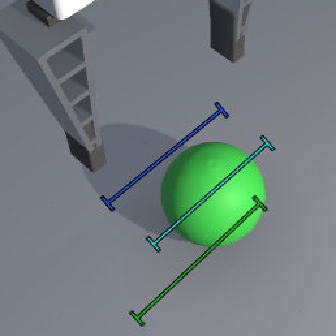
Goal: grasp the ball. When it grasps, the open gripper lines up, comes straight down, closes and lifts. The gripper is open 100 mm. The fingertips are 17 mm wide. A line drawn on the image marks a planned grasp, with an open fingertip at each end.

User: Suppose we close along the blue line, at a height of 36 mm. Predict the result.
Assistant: It slips out as the fingers close.
